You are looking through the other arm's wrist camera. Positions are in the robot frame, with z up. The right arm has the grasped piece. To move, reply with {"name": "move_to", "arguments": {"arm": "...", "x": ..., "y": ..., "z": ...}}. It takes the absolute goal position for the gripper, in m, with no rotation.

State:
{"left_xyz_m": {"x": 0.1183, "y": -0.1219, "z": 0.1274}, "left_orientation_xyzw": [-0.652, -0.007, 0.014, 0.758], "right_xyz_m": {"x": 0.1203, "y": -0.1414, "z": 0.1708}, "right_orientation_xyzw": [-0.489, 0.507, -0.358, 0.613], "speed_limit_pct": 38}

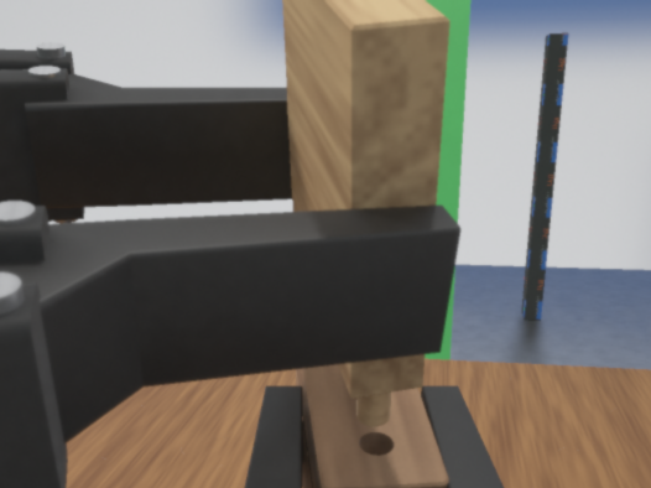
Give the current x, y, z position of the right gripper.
{"x": 0.1203, "y": -0.1414, "z": 0.1708}
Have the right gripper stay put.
{"name": "move_to", "arguments": {"arm": "right", "x": 0.1203, "y": -0.1414, "z": 0.1708}}
